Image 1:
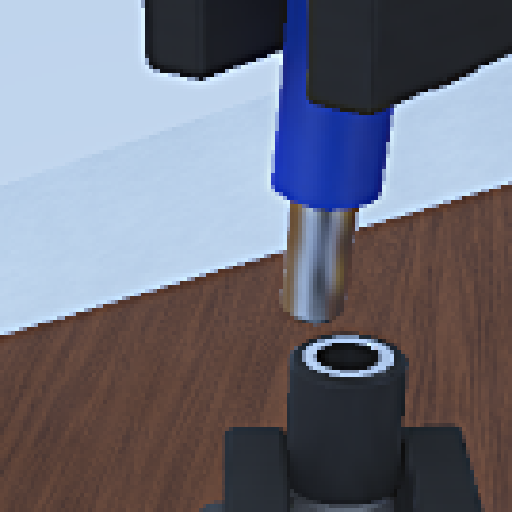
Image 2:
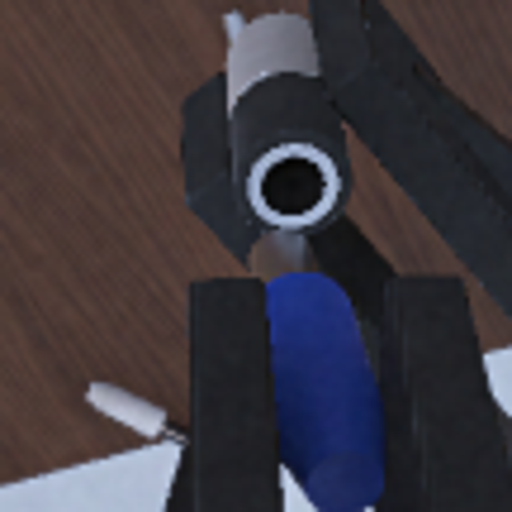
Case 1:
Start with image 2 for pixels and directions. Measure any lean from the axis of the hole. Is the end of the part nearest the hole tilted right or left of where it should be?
left
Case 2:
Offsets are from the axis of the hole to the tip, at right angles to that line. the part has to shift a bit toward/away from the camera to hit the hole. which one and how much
toward, 3.5 mm
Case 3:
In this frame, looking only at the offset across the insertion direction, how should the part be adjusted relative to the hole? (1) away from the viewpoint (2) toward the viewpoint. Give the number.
2
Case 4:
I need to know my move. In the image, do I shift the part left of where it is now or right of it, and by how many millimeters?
Right of it, 1.8 mm
